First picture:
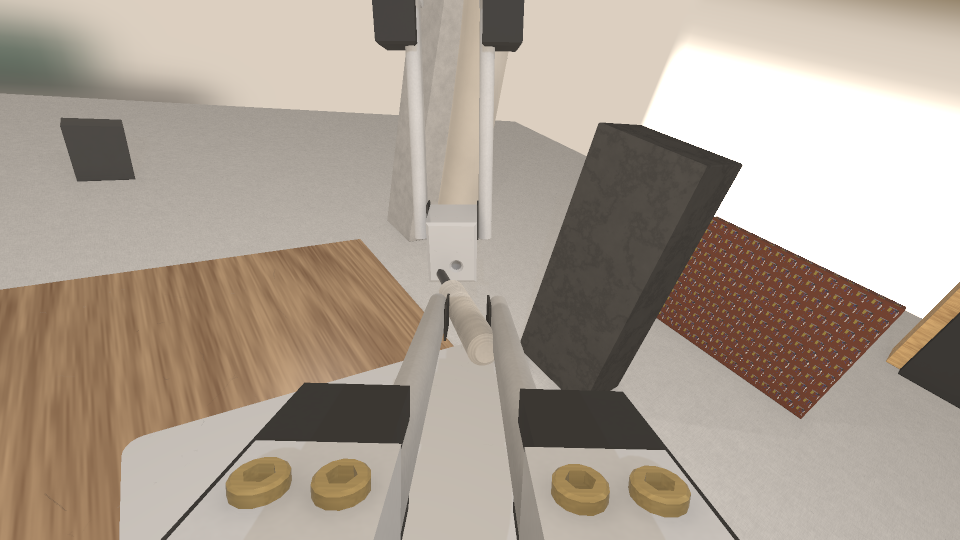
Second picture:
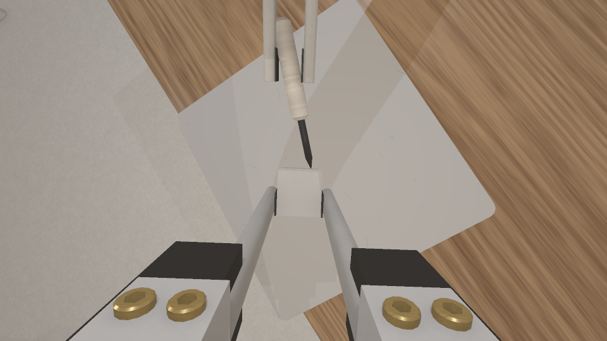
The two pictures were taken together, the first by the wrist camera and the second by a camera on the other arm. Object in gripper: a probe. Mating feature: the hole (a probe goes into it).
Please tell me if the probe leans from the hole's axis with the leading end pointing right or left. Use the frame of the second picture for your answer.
right

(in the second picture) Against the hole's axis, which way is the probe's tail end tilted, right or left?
left

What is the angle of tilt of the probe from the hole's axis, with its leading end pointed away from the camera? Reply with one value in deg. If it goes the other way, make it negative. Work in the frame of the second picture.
+12

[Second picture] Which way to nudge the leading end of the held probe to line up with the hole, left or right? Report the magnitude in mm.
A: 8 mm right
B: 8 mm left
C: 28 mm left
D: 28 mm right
B

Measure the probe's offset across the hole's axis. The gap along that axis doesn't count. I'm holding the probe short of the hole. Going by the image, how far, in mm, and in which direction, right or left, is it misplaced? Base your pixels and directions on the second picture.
8 mm, right

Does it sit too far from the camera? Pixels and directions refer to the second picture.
Yes.

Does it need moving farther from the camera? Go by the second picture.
No.

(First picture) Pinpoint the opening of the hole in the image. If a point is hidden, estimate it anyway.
[456, 266]

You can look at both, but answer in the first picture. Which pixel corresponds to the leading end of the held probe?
[438, 269]

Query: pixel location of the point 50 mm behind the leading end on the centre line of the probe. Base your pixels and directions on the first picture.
[460, 308]

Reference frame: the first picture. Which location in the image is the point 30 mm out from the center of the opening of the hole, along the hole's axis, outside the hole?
[453, 300]

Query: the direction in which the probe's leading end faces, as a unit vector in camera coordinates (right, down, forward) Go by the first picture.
[-0.26, -0.29, 0.92]

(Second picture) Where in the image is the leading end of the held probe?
[310, 168]

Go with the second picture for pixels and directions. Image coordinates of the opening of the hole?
[297, 167]

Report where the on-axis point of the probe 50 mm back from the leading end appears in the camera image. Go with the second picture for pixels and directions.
[293, 85]

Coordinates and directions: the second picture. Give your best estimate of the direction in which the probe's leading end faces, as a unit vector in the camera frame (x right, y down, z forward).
[0.20, 0.95, 0.22]

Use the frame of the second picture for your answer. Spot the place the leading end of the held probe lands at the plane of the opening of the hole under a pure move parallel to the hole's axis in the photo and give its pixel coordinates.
[310, 168]

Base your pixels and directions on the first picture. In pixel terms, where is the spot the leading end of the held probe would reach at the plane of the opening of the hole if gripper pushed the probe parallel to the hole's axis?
[438, 269]

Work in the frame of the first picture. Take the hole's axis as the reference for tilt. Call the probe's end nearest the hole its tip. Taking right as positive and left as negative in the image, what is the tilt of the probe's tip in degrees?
-12°
